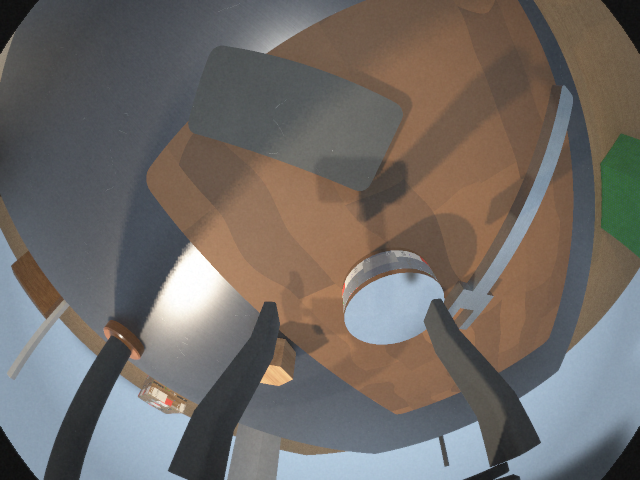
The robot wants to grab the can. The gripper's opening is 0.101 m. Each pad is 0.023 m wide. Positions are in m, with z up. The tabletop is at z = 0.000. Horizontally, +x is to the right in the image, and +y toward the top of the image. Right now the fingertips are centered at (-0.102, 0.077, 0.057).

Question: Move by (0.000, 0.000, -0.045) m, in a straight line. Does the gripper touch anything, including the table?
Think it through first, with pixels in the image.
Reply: Path of the gripper's tip: (355, 315) to (350, 273)
Height above the table: 0.057 m to 0.012 m
After 0.023 m, a finger hits the can at (420, 280).
Answer: Yes

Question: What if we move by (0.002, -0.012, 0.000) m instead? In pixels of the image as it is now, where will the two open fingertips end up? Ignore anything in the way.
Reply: (283, 326) and (425, 322)

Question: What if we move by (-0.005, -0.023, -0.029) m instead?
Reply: (280, 307) and (402, 306)

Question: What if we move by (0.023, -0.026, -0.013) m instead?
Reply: (314, 326) and (438, 320)

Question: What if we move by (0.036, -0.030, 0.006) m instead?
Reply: (331, 349) and (457, 338)

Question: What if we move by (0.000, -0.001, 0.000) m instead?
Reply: (278, 315) and (426, 312)

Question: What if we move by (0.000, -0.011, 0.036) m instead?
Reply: (271, 369) and (437, 363)
